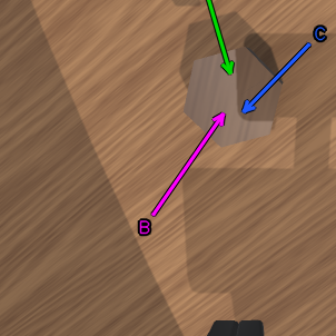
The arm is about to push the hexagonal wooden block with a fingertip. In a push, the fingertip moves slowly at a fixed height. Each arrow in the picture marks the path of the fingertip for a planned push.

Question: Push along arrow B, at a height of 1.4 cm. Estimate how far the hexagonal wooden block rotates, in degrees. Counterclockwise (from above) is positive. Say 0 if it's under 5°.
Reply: 0

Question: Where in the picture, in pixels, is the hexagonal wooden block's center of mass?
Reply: (235, 96)

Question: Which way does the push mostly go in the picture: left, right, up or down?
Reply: up

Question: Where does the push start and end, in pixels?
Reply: From (153, 214) to (222, 114)
